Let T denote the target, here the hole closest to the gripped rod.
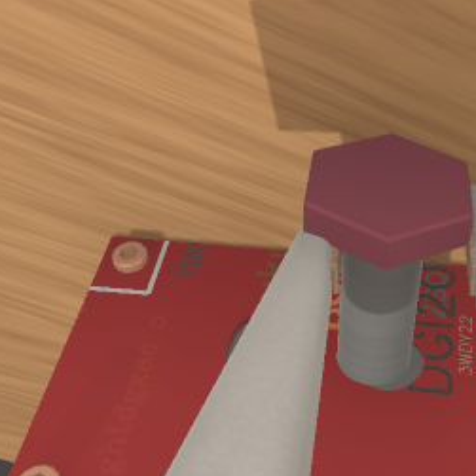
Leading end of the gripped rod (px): (373, 356)
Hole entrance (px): (388, 357)
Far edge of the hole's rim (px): (389, 327)
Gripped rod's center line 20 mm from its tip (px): (381, 271)
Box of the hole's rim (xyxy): [351, 327, 424, 390]
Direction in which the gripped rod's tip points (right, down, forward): [-0.09, 0.80, 0.59]
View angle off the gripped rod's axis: 42.4°
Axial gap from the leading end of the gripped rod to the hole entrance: 1 mm
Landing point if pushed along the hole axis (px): (373, 360)
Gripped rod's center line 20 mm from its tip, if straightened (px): (376, 287)

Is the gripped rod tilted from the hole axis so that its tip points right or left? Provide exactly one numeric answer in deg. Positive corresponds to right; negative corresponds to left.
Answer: -1.9

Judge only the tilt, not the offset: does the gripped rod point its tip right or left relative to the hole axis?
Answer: Left

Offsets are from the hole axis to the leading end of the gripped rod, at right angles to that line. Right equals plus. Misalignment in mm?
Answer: -3 mm

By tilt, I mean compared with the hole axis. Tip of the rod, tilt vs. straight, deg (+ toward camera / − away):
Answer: 9.9°

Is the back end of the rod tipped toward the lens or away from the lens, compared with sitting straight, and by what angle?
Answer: Away from the lens, 9.9°
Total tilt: 10.1°
